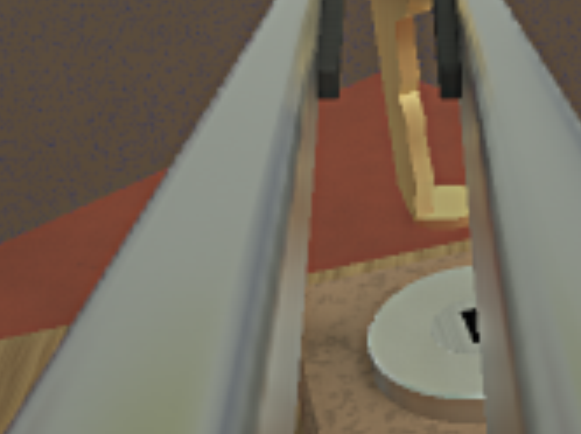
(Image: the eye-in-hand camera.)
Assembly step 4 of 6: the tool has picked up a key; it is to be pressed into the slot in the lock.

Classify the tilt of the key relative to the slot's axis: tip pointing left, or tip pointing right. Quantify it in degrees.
right, 1°
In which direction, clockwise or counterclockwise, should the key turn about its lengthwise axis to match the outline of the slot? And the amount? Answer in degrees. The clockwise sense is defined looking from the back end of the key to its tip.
clockwise, 14°
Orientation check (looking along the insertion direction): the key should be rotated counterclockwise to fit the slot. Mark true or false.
False
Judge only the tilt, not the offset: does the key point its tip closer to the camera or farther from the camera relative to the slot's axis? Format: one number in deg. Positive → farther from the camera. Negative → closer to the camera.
+4
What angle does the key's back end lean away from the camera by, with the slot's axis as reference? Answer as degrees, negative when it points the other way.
-4
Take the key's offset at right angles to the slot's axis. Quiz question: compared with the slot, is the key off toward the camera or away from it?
Toward it
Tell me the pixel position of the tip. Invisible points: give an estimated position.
[421, 212]
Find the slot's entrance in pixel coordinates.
[477, 325]
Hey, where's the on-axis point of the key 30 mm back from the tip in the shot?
[393, 15]
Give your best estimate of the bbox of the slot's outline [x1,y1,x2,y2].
[459, 306, 496, 344]
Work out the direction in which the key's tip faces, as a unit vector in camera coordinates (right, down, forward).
[0.13, 0.91, 0.40]
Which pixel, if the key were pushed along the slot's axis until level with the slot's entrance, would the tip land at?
[439, 345]
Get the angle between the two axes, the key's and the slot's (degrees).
4°
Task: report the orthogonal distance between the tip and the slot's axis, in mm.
6.9 mm
